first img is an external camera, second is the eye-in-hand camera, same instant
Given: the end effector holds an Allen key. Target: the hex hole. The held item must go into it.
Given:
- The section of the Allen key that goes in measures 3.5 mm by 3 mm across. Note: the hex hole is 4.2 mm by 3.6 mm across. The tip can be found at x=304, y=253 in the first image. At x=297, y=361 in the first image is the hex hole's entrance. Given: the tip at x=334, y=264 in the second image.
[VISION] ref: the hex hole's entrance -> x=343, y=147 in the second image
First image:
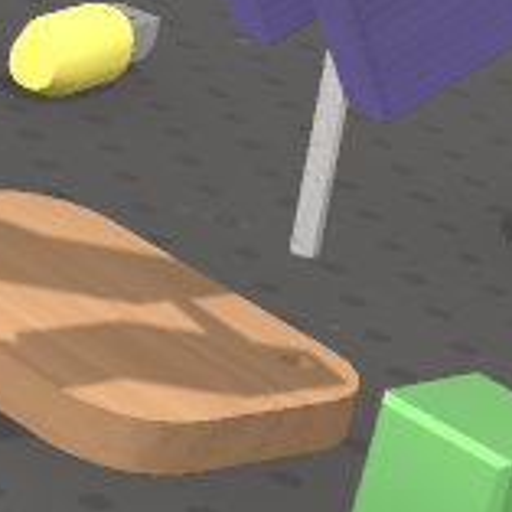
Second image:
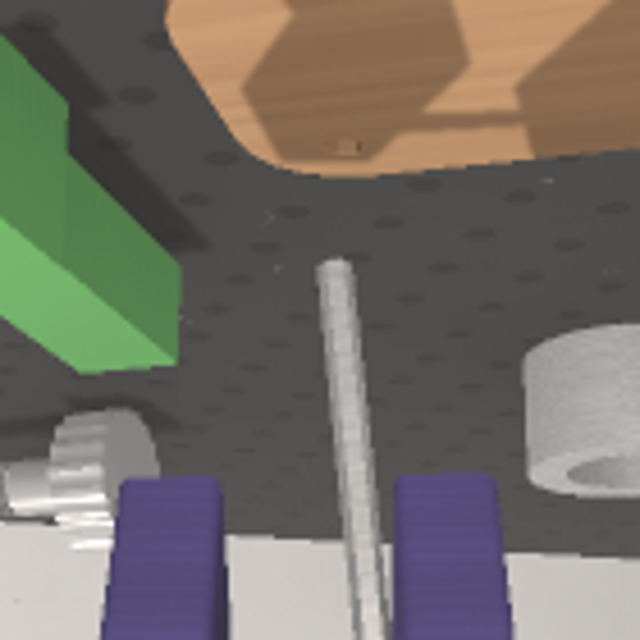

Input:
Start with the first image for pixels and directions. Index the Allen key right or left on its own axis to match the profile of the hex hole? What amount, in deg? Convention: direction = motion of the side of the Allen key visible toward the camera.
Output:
Hard to tell from this view: somewhere between 15° left and 24° right. I'd look again from closer, or from another side.
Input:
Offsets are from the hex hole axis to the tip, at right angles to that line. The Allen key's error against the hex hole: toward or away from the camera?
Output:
Toward
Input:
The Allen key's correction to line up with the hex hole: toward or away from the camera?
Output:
Away
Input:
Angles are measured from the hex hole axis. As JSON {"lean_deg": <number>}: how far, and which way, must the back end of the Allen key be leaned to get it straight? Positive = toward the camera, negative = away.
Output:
{"lean_deg": 3}
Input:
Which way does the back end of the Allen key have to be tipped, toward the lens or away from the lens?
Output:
Toward the lens
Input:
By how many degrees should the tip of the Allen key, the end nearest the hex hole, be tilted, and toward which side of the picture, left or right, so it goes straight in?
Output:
4° to the left
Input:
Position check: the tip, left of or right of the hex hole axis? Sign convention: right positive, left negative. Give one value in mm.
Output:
-2.6
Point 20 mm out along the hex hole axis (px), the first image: x=338, y=208
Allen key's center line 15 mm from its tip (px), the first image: x=326, y=132
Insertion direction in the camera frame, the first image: [-0.26, 0.94, 0.21]
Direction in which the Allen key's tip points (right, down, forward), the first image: [-0.19, 0.97, 0.16]
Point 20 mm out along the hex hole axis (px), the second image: x=345, y=330
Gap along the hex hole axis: 14.5 mm
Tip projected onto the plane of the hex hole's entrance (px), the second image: x=333, y=130
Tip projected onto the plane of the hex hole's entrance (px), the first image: x=274, y=365
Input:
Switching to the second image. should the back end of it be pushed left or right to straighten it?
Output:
left
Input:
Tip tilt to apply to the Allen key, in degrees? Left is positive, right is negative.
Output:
-5°
